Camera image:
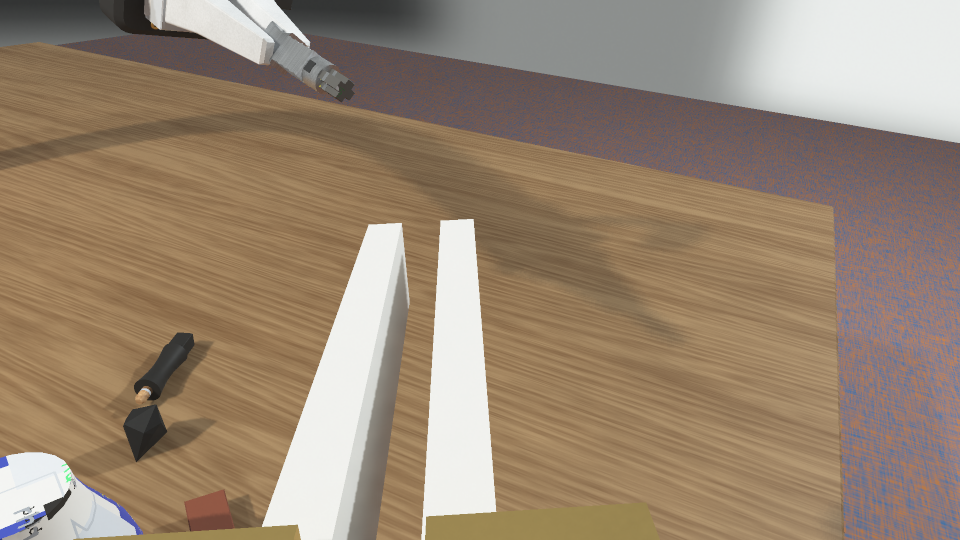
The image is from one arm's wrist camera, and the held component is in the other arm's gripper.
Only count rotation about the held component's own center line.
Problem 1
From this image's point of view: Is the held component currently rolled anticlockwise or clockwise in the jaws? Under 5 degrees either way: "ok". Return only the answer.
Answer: Clockwise

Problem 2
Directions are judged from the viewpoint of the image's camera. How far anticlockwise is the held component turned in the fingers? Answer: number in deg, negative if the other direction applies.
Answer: -31.7

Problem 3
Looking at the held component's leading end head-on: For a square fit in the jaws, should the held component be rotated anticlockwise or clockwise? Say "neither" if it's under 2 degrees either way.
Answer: Anticlockwise
